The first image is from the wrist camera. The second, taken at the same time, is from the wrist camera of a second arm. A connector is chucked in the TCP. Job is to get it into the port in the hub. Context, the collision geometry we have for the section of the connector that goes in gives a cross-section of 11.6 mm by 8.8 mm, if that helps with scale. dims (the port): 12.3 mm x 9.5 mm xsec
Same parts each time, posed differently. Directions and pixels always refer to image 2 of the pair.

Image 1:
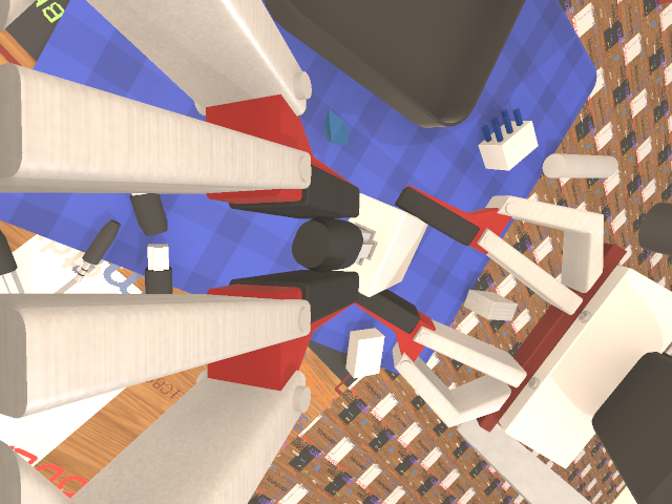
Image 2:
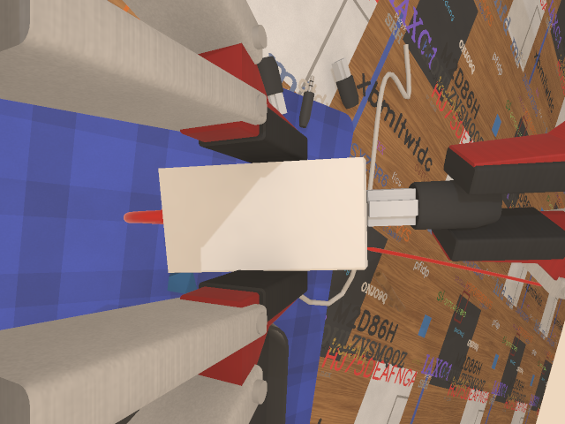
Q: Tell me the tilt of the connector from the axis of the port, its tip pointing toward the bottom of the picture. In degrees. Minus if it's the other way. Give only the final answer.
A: 0

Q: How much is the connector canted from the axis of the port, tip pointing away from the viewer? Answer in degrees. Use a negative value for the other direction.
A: 0

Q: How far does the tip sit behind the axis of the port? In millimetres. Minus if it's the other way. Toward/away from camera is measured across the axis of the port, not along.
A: -0.2

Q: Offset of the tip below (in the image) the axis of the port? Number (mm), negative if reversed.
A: -0.2

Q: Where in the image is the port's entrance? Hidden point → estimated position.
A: (360,208)

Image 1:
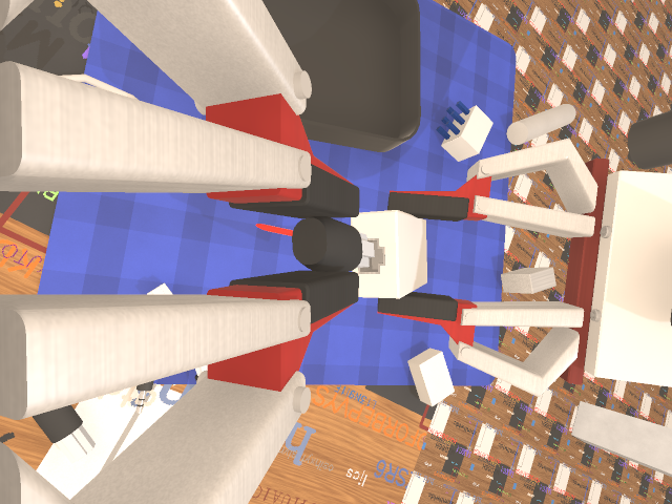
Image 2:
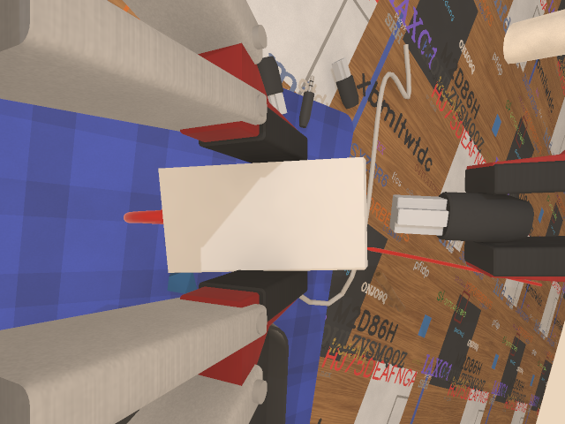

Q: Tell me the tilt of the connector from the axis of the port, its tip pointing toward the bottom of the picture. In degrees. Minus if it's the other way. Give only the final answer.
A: -5

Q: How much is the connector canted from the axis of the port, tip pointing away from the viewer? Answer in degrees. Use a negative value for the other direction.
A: 0

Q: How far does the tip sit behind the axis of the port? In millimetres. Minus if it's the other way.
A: 0.0

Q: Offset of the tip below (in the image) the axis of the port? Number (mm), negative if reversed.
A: 2.0

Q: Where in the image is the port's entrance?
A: (360,208)
